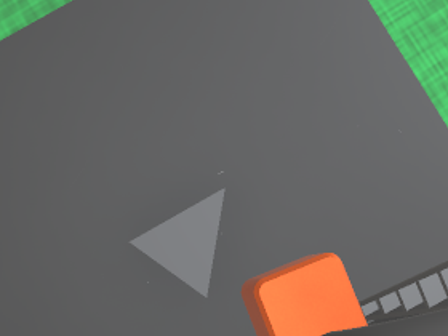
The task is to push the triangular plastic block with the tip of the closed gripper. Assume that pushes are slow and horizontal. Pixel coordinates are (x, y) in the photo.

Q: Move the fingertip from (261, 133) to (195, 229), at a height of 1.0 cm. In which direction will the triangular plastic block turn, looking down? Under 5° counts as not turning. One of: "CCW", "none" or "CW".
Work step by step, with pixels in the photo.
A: In the photo, it goes mostly down.
The center of mass is at (186, 241).
The push's line passes through the center of mass.
Pushing down, through the center of mass, slides it with almost no turn.
Answer: none
